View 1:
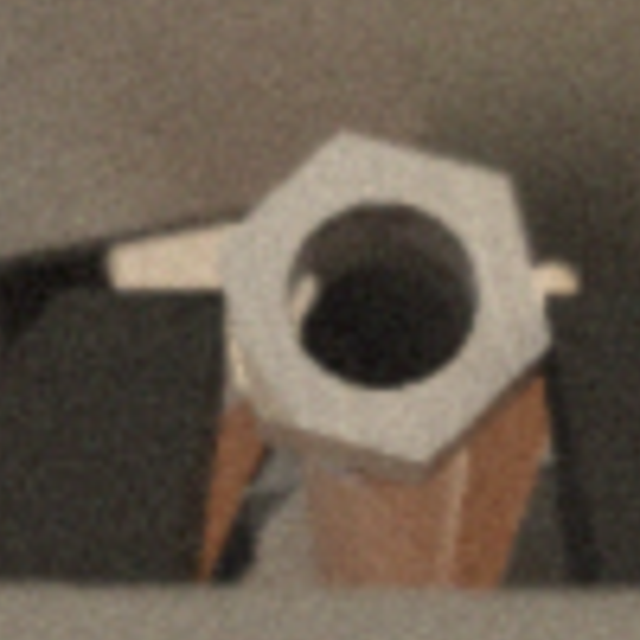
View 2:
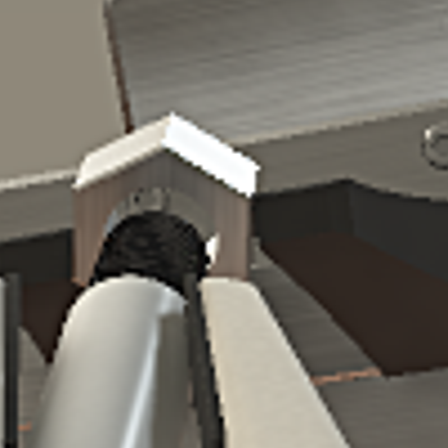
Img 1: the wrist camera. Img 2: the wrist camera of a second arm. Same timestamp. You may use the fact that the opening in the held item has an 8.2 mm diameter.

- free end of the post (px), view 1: (382, 344)
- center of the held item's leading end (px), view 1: (382, 328)
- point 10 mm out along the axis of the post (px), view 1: (382, 296)
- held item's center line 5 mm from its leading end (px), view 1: (382, 304)
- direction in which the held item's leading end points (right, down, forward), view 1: [0.00, 0.25, 0.97]
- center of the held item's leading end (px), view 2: (160, 241)
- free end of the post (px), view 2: (155, 259)
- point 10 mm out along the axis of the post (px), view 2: (169, 207)
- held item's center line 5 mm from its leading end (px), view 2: (167, 215)
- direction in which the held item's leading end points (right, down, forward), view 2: [-0.16, 0.36, -0.92]
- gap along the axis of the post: 3 mm
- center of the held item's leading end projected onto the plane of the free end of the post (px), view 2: (155, 259)
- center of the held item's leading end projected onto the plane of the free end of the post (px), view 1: (382, 344)
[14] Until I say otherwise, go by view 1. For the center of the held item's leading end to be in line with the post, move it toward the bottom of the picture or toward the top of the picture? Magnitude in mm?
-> 0 mm
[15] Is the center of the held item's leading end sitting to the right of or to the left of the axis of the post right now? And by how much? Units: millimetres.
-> 0 mm
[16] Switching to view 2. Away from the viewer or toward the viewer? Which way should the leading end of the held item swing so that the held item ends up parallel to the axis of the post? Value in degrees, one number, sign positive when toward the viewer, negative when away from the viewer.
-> 0
